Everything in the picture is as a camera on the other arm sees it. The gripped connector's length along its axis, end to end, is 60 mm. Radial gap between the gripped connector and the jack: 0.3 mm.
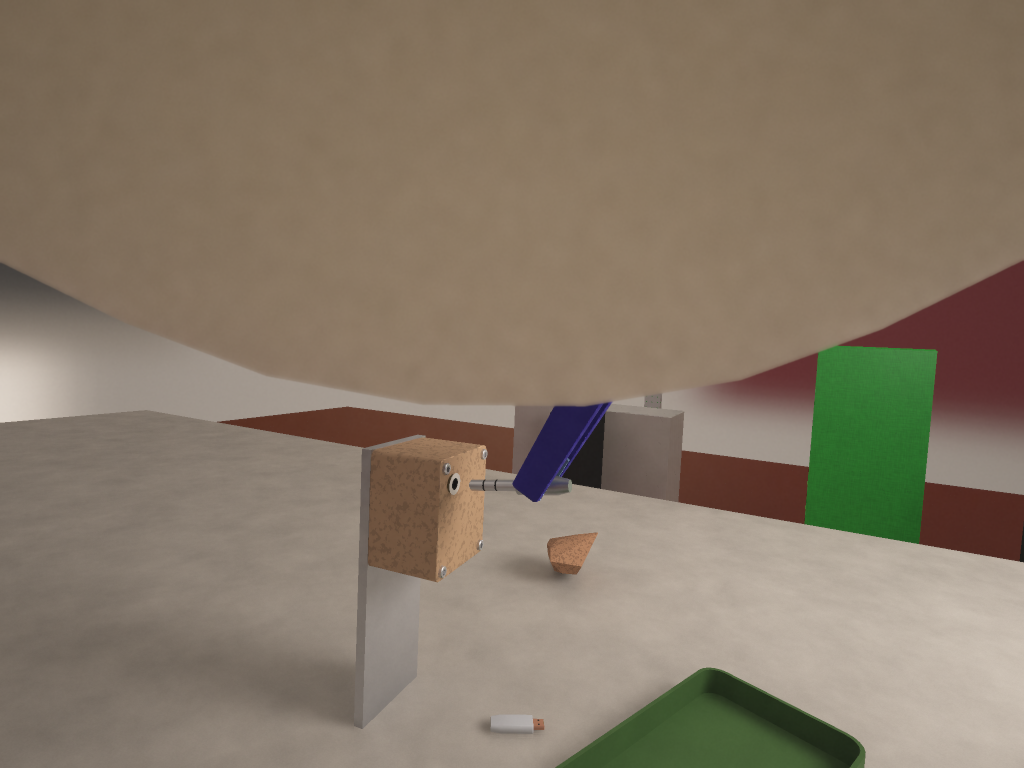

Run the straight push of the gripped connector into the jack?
Not yet. Swing the gripped connector's rear end 8° toward the bottom of the picture and 3° away from the viewer, pivoting on its tip. Move the gripped connector 0.8 mm toward the bottom of the picture and 1.1 mm away from the viewer. Then slide it straight in.
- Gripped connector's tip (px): [470, 485]
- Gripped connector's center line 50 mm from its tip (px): [552, 485]
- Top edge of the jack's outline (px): [455, 477]
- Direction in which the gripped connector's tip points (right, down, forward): [-0.91, 0.07, 0.40]
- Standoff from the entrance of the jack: 10.8 mm
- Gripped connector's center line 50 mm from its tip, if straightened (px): [553, 498]
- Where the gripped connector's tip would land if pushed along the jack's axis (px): [454, 482]
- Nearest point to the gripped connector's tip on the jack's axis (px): [471, 486]
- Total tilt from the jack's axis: 8°
